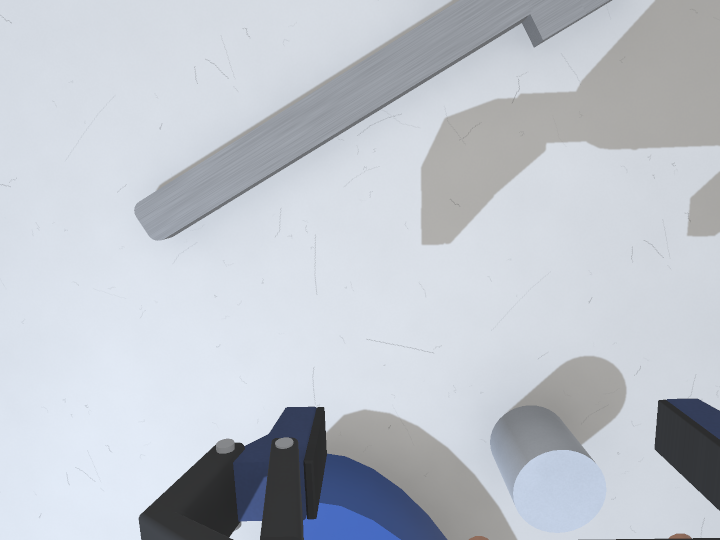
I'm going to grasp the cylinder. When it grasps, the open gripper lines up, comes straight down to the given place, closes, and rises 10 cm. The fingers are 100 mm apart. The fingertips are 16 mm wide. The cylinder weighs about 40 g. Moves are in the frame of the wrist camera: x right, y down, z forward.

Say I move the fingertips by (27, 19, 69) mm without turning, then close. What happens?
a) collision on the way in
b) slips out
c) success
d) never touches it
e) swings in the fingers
b
